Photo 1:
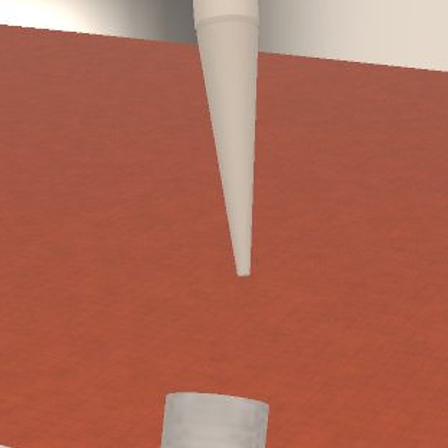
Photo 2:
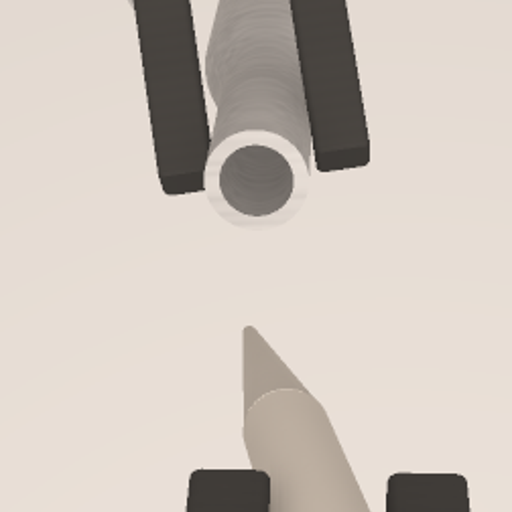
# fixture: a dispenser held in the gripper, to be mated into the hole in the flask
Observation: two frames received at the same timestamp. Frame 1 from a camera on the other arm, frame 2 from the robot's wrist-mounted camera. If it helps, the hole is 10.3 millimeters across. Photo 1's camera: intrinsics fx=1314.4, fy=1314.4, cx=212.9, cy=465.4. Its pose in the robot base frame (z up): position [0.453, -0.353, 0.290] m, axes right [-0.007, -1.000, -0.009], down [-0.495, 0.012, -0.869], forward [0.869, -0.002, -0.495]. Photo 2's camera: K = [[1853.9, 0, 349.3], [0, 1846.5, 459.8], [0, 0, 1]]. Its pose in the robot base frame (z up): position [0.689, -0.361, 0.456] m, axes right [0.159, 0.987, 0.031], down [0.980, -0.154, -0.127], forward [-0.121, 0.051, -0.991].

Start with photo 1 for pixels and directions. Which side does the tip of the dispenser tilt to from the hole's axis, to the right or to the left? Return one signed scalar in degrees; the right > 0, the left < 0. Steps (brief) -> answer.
Tip at (243, 275)
30 mm back along its center line: (230, 78)
If it were straight, that would be at (263, 84)
The difference has a component of 32.9 px to the left
At about 6.54 px/mm, that's 32.9 / 6.54 = 5.0 mm
Its rear end leans asin(5.0 / 30) = 10° that way, so its tip points to the right
Answer: 10

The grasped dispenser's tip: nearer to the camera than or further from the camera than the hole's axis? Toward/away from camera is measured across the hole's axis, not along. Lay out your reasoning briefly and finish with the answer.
Photo 1: tip at (243, 275), hole at (217, 401)
Photo 2: tip at (249, 332), hole at (256, 180)
Let g be the gap along the axis, d the offset away from photo 1's camera, and s the offset to the right in photo 1
s ≈ 1.9 mm
In photo 1 it looks 19.4 mm out along the axis: 0.99 g - 0.13 d = 19.4
In photo 2 it looks 19.7 mm out along the axis: 0.32 g + 0.91 d + 0.25 s = 19.7
Solving: g = 21.4 mm, d = 13.6 mm
Answer: Further

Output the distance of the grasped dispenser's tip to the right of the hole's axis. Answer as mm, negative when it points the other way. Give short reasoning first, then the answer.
Tip at (243, 275), hole at (217, 401)
Gap along the axis ≈ 21.3 mm
Pushed straight in, it lands at (229, 413)
Its miss has a component of 13.4 px to the right
Scale that way ≈ 6.86 px/mm
Offset = 13.4 / 6.86 = 2.0 mm
Answer: 2.0

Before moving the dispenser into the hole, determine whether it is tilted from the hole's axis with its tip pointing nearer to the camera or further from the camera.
Further
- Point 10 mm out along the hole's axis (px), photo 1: (224, 331)
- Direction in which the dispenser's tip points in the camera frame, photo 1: [0.07, 1.00, 0.01]
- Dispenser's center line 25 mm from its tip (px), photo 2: (272, 393)
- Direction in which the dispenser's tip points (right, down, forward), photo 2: [-0.16, -0.35, 0.92]
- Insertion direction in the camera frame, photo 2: [0.00, -0.46, 0.89]
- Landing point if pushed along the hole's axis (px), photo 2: (256, 273)
